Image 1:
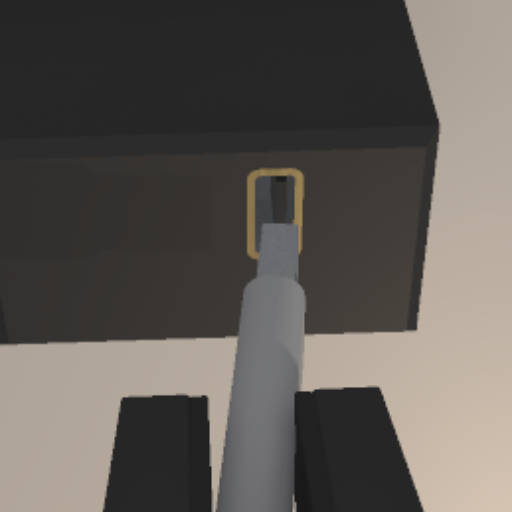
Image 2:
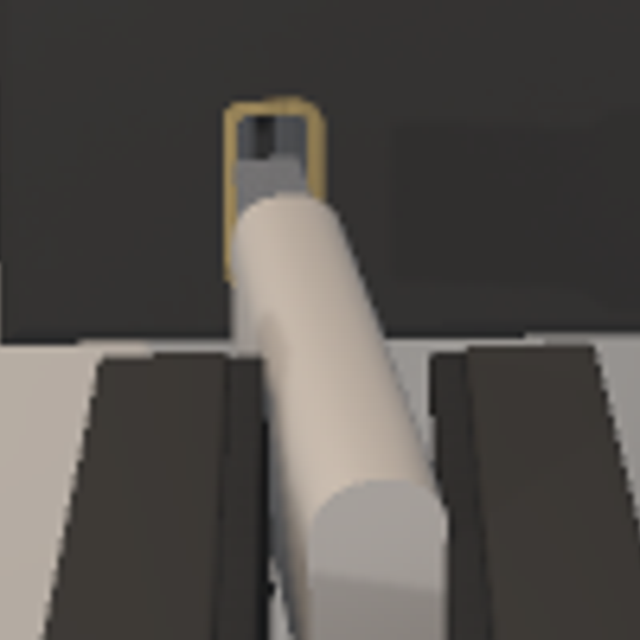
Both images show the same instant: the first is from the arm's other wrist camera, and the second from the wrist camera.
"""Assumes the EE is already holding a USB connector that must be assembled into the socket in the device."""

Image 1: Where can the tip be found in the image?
[280, 260]

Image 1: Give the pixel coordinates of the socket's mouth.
[274, 215]

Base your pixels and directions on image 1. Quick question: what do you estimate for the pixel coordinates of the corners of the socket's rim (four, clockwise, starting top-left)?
[255, 176], [295, 174], [293, 252], [254, 253]

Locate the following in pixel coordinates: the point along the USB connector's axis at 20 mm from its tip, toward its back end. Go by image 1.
[269, 368]

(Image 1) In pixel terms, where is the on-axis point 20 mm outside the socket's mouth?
[285, 315]

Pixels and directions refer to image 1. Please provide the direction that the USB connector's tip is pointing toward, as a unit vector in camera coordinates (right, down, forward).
[0.09, -0.66, 0.74]

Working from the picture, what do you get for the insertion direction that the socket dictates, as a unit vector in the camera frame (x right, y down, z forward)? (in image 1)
[-0.03, -0.67, 0.74]

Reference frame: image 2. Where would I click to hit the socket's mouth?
[273, 197]

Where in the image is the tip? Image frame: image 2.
[268, 239]

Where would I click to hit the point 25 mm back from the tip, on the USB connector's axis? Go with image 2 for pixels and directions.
[312, 391]

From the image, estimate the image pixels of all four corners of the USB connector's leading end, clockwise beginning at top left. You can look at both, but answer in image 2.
[234, 159], [298, 155], [302, 318], [239, 323]

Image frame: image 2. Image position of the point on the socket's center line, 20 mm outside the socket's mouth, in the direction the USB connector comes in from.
[267, 300]

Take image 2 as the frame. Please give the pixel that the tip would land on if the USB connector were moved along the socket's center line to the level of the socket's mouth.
[271, 195]

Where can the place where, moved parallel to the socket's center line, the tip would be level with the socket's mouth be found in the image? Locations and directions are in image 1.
[275, 216]

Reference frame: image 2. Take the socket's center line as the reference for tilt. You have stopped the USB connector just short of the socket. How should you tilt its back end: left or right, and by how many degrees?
Left, 7°

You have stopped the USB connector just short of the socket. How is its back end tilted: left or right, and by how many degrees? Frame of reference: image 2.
Right, 7°

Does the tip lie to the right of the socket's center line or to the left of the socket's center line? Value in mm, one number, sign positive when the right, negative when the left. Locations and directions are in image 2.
0

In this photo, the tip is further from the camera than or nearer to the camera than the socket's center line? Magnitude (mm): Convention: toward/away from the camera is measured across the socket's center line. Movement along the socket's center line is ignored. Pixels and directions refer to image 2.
0 mm

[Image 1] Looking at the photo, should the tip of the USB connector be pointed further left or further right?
It should be pointed further left.

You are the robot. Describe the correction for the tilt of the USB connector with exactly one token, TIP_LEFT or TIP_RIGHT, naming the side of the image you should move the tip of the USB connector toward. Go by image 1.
TIP_LEFT
